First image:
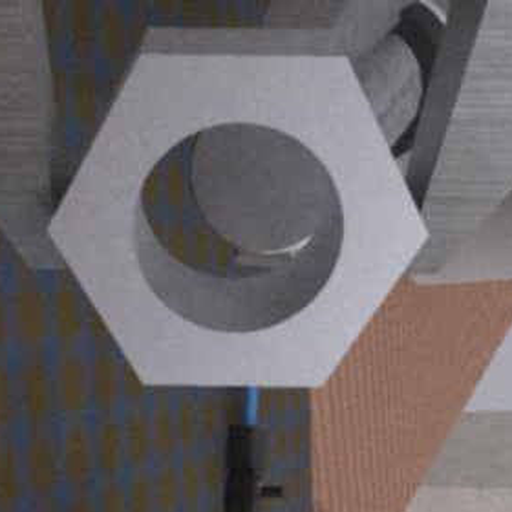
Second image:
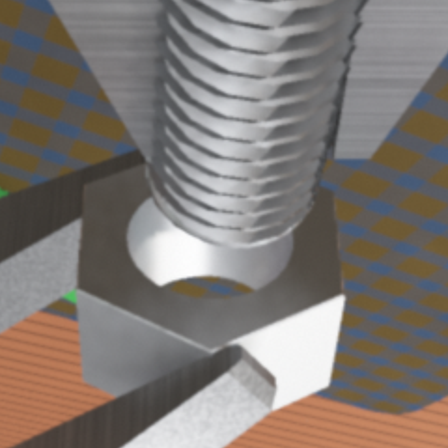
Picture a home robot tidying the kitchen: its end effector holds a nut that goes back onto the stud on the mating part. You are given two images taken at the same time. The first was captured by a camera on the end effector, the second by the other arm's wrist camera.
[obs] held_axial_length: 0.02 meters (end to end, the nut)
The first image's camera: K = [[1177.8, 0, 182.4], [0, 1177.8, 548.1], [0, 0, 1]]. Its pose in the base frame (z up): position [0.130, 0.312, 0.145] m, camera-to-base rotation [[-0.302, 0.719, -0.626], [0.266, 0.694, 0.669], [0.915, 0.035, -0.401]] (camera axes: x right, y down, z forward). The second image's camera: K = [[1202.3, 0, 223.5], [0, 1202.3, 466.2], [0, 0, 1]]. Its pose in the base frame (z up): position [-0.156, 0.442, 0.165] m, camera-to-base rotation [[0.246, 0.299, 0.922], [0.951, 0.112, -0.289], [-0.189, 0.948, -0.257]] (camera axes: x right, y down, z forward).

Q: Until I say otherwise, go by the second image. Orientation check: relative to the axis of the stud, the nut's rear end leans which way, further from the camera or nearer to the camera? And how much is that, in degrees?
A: 16° nearer

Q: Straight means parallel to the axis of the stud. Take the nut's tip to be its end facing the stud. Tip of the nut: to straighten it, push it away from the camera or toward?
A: Toward

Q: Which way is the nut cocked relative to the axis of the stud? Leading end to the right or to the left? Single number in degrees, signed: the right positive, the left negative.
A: -3

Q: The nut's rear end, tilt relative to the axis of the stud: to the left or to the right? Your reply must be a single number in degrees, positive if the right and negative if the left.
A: 3

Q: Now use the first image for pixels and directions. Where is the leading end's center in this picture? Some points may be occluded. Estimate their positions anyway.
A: (233, 187)

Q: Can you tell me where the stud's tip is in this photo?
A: (263, 175)

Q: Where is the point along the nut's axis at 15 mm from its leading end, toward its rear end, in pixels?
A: (236, 219)

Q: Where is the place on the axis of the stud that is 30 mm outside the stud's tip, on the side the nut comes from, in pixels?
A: (205, 227)

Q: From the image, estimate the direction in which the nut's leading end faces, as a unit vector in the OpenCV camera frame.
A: [0.02, -0.52, 0.85]

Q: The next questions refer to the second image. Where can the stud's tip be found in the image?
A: (233, 174)

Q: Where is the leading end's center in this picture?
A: (210, 237)

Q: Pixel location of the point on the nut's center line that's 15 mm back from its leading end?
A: (206, 307)

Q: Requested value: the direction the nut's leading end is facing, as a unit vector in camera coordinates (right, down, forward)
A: [0.04, -0.58, -0.81]

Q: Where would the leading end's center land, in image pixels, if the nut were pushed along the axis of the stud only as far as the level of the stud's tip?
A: (218, 174)

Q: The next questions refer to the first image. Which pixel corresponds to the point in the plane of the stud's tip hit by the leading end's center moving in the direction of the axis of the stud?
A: (264, 161)

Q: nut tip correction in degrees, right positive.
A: 16

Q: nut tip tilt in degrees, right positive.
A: -16
